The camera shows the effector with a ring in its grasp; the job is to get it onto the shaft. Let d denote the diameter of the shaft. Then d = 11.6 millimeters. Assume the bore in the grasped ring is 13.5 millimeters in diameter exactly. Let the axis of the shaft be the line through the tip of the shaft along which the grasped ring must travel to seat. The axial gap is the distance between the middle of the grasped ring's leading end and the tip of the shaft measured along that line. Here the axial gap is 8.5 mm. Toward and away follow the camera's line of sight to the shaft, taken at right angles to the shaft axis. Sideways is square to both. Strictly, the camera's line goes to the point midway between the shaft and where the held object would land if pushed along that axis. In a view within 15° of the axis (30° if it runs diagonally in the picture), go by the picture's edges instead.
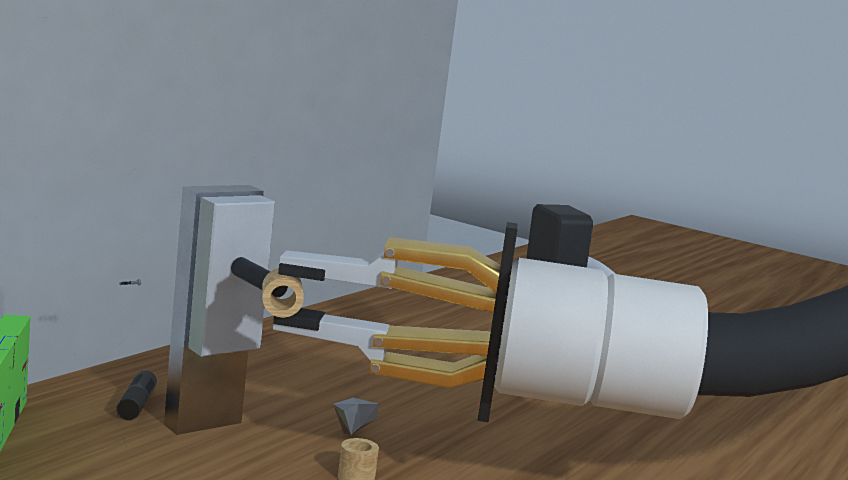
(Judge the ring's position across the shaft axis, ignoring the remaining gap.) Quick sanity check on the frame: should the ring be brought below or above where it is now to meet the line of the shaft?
Below
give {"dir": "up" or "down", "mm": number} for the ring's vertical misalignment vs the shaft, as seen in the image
{"dir": "up", "mm": 1.1}
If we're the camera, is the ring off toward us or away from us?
toward us
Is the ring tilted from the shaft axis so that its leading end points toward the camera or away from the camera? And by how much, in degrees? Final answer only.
29 degrees away
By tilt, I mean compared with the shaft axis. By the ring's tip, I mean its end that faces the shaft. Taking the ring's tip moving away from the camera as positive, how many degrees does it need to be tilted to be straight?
-29°
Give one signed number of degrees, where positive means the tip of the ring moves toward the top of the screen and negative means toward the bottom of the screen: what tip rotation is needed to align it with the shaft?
-14
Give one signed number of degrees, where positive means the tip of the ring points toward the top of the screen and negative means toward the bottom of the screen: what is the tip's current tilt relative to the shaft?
14
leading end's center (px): (282, 286)
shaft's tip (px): (280, 288)
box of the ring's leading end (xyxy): [262, 267, 302, 305]
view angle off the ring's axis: 16 degrees
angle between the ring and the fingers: 76 degrees
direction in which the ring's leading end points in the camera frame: [-0.15, -0.24, 0.96]
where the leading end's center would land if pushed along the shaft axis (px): (273, 282)
